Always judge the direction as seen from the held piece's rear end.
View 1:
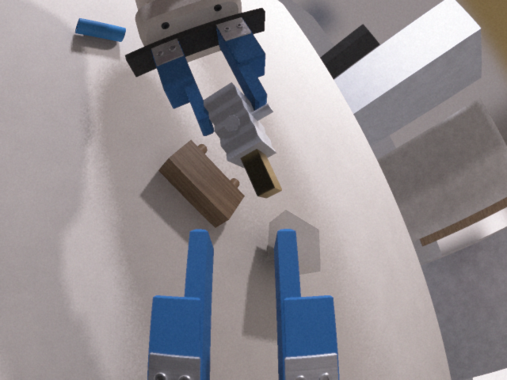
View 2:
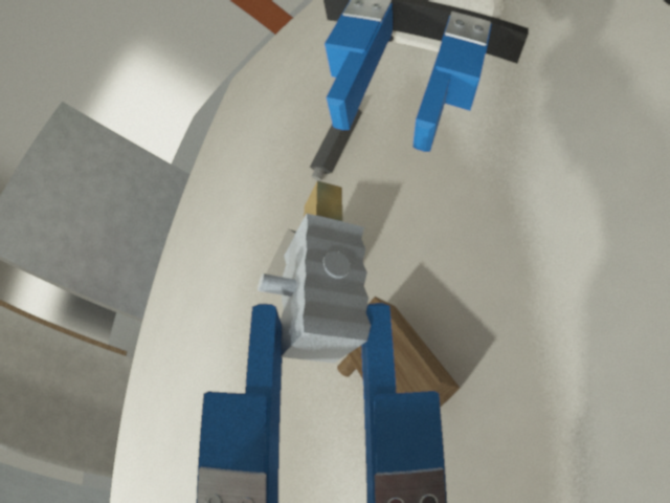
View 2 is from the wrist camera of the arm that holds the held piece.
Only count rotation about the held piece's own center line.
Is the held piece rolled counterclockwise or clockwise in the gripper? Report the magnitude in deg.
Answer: clockwise, 21.5°
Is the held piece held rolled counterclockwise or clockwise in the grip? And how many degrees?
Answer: clockwise, 21.5°
